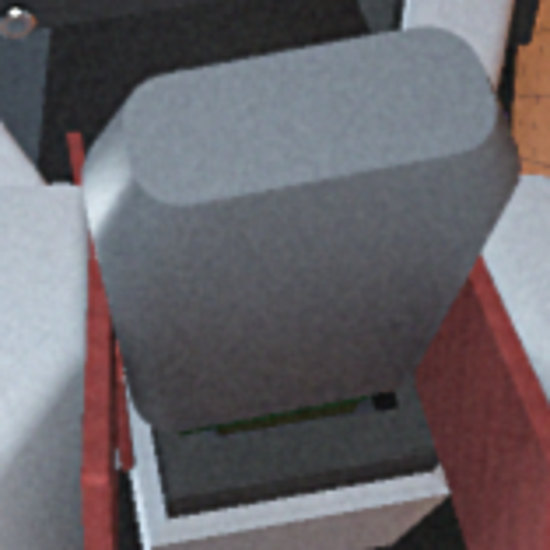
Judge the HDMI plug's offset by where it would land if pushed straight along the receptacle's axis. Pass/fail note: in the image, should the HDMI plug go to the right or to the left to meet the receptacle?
To the right

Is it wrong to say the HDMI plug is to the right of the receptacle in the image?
Yes

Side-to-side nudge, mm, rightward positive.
2.3 mm

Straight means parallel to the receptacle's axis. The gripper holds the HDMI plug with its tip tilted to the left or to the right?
The tip is tilted to the right.

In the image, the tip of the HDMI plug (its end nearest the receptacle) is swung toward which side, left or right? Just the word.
right
